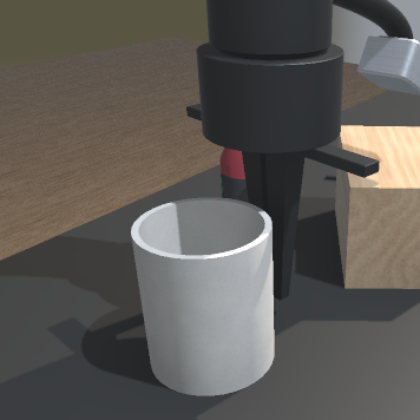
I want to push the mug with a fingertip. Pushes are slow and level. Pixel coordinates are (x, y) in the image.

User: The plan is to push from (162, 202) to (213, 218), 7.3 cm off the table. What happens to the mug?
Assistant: It slides, and turns clockwise by about 25° (seen from above).
